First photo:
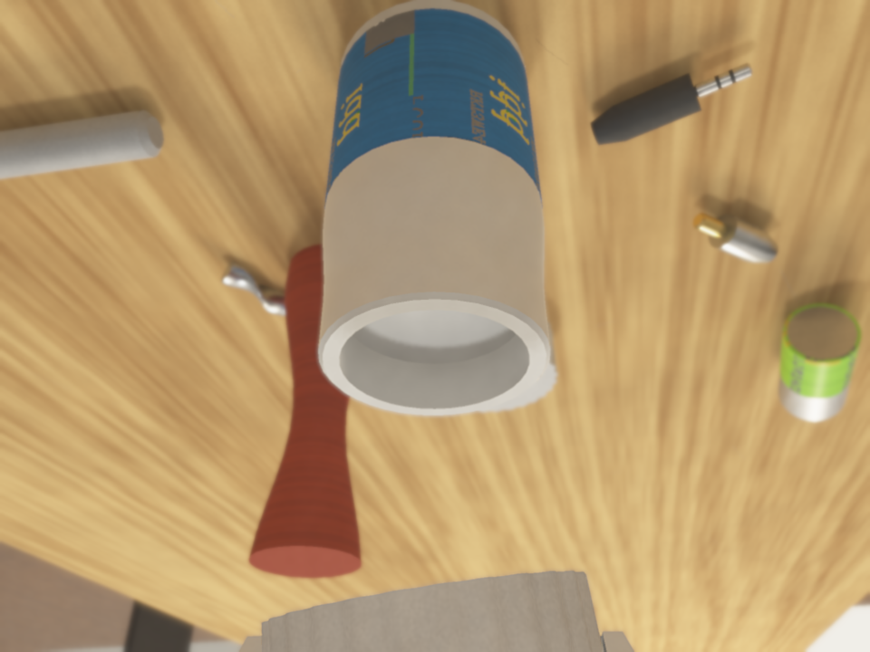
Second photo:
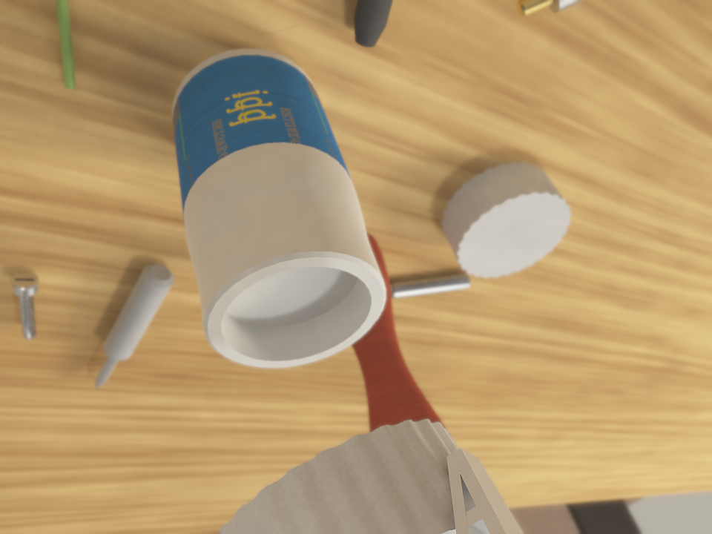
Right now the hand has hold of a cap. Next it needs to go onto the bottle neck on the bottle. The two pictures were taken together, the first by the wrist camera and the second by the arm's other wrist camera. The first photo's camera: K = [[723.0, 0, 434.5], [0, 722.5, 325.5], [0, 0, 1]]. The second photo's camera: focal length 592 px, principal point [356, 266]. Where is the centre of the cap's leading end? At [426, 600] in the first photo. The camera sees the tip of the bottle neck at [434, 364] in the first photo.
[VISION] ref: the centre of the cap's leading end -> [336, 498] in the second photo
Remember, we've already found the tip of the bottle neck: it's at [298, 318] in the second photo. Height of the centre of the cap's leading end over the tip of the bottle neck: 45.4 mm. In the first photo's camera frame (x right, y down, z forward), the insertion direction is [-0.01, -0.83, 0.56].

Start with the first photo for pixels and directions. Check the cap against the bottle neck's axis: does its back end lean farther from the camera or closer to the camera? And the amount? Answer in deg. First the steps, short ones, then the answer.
If it were straight, the cap would be seen about 77° from end-on
It's seen about 86° from end-on
Its back end leans 86 - 77 = 9° farther from the camera, so its leading end points closer to the camera
=> farther, 9°
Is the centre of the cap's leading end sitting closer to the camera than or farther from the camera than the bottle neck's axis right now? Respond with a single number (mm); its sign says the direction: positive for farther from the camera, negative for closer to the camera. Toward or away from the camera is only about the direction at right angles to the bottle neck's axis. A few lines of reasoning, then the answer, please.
The first photo: leading end at [426, 600], bottle neck at [434, 364]
The second photo: leading end at [336, 498], bottle neck at [298, 318]
Let g be the gap along the axis, d the offset away from the first photo's camera, and s the offset to the right in the first photo
s ≈ -1.6 mm
In the first photo it looks 38.6 mm out along the axis: 0.86 g + 0.52 d = 38.6
In the second photo it looks -1.6 mm across the axis (right is positive): 0.67 d + 0.74 s = -1.6
Solving: g = 45.3 mm, d = -0.6 mm
=> -0.6
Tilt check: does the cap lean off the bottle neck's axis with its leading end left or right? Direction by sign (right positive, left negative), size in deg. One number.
-8
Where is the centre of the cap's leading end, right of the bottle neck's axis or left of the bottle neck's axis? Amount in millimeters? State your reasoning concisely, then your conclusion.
Leading end at [426, 600], bottle neck at [434, 364]
Gap along the axis ≈ 45.4 mm
Pushed straight on, it lands at [426, 363]
Its miss has a component of 8.0 px left
Scale that way ≈ 5.01 px/mm
Offset = 8.0 / 5.01 = 1.6 mm
=> left, 1.6 mm
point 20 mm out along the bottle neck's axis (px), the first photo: [435, 457]
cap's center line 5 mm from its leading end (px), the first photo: [430, 633]
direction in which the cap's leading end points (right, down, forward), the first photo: [-0.14, -0.90, 0.42]
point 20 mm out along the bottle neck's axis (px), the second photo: [316, 387]
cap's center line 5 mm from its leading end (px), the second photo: [347, 521]
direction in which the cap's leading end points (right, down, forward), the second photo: [-0.46, -0.68, 0.57]
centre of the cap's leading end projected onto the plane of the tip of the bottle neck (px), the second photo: [293, 321]
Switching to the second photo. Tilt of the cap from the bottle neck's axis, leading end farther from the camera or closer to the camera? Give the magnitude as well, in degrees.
closer, 1°
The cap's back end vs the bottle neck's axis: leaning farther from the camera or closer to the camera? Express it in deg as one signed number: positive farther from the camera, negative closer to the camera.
1
